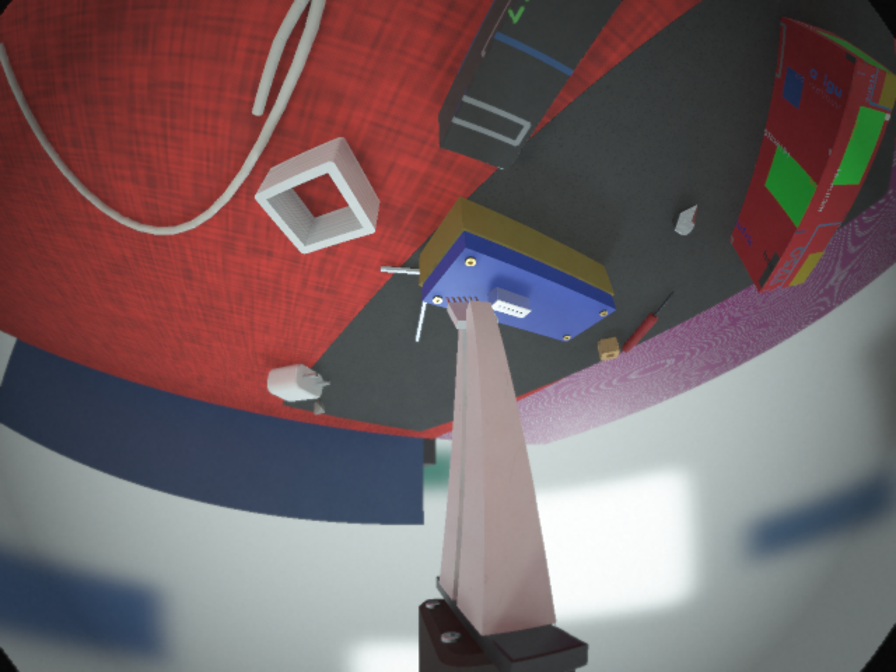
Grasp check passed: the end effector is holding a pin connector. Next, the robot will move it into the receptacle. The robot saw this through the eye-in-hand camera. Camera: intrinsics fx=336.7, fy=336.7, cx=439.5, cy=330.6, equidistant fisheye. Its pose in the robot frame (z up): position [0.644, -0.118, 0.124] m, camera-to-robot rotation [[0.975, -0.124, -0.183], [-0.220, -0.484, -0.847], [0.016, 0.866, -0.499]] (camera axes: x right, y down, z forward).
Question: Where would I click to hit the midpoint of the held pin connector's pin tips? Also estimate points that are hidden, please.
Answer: (461, 297)
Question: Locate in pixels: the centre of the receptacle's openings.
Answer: (510, 309)
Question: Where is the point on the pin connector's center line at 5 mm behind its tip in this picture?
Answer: (464, 302)
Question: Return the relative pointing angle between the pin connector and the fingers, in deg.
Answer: 29.4
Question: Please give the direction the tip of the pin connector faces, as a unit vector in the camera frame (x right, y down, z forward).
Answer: [-0.23, -0.53, 0.81]
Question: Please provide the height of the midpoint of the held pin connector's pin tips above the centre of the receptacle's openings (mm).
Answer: 1.3
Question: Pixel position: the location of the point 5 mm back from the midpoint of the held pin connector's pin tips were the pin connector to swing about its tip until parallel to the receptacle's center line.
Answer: (461, 307)
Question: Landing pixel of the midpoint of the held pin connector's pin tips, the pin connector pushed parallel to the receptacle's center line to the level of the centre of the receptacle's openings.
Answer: (461, 294)
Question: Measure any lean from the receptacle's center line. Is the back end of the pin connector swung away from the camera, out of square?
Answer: No
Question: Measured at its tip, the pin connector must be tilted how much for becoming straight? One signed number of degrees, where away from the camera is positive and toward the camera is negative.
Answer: -24.3°
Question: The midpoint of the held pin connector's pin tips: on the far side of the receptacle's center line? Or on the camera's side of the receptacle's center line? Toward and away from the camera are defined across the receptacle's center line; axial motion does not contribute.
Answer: Camera's side
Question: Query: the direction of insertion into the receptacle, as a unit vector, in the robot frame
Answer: [0.00, 0.00, -1.00]
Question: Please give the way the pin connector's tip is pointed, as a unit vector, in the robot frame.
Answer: [-0.31, -0.38, -0.87]
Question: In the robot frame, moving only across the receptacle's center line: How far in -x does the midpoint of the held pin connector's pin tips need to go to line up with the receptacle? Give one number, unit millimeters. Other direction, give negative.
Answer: -20.6
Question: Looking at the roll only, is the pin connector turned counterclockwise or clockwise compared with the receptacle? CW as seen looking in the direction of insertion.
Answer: Counterclockwise
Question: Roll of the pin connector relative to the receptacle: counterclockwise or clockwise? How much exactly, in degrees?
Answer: 18.2 deg counterclockwise
